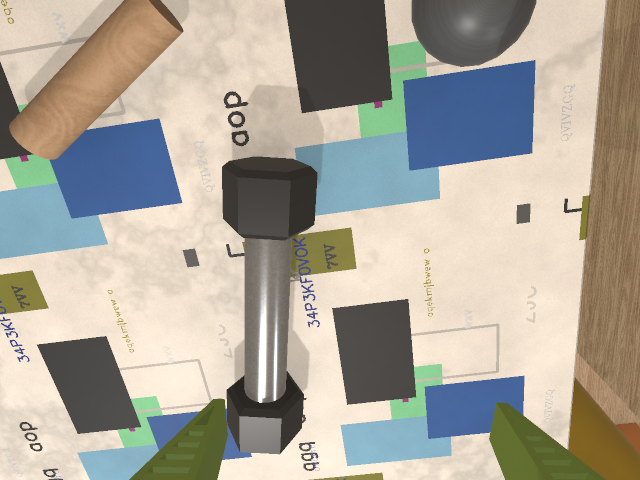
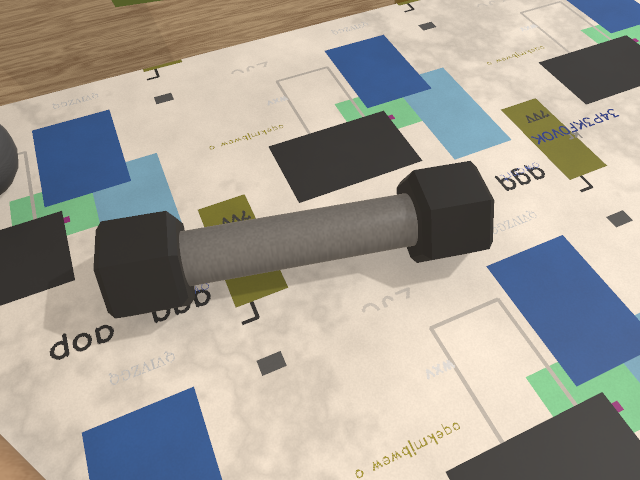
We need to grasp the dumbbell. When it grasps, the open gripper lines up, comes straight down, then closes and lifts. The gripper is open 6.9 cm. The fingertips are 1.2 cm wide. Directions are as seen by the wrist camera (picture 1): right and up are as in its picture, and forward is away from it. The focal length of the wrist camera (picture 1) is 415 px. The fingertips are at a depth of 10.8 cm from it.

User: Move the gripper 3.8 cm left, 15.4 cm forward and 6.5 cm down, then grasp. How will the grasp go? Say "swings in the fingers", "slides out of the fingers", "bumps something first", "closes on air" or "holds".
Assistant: swings in the fingers
